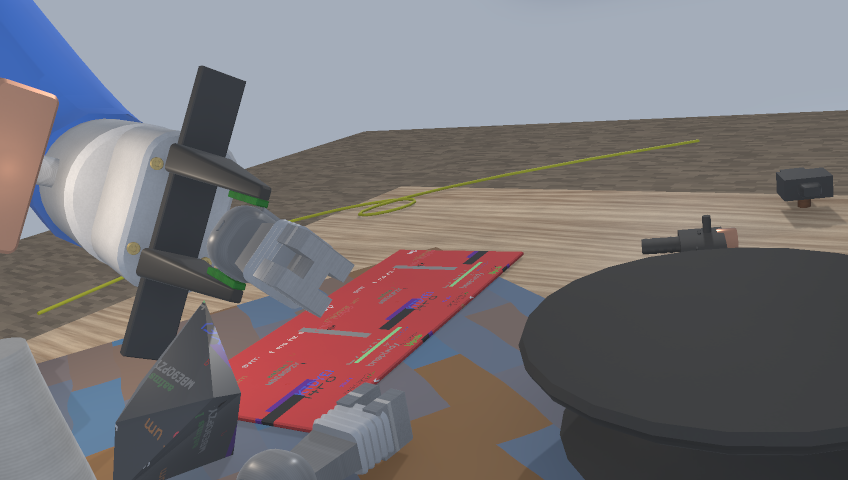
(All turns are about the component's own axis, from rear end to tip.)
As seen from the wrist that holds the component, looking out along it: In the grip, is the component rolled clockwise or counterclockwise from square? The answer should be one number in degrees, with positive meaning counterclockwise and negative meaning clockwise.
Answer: 20
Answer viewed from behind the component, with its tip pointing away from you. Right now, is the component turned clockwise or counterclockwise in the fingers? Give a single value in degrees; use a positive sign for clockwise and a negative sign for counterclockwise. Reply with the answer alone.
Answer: -20
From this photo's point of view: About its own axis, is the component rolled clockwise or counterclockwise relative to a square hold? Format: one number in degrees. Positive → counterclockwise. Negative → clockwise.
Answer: -20
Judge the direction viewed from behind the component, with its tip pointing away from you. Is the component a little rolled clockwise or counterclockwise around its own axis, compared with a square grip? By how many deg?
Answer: counterclockwise, 20 degrees
